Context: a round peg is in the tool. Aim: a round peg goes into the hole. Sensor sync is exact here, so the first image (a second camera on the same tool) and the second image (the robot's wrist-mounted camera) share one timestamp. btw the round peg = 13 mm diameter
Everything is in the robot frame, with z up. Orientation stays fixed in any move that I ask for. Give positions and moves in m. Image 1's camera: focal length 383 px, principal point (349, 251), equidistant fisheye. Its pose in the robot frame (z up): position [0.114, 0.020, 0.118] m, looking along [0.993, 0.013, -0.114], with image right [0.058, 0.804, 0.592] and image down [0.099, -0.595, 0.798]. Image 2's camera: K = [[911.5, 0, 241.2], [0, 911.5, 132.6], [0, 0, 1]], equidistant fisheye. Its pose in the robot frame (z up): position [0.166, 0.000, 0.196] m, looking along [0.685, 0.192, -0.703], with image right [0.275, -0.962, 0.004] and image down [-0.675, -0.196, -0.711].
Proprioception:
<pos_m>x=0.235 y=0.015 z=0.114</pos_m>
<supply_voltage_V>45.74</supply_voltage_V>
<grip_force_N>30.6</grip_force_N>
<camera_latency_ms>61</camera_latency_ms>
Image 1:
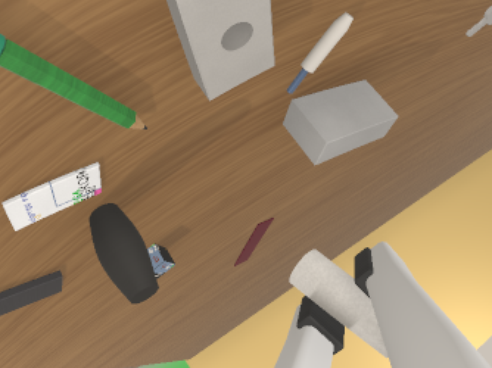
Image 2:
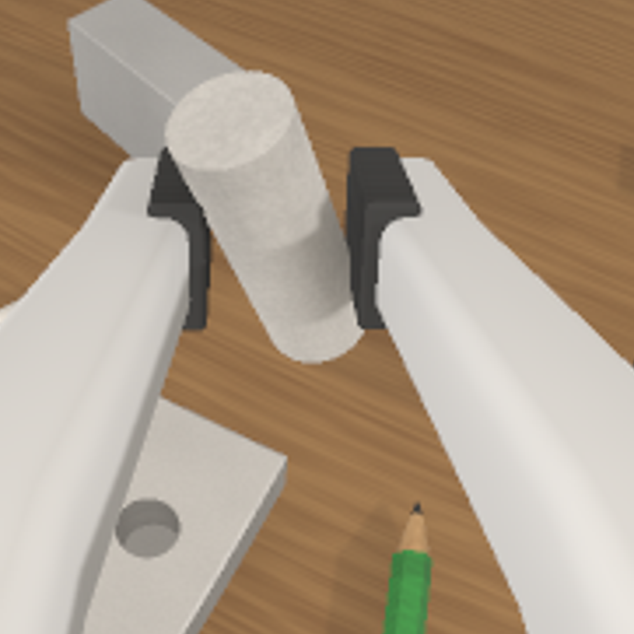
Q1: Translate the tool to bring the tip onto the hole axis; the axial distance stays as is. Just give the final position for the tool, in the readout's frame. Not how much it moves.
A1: x=0.230 y=0.043 z=0.114
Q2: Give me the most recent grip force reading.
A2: 30.6 N
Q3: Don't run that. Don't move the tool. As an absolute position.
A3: x=0.235 y=0.015 z=0.114
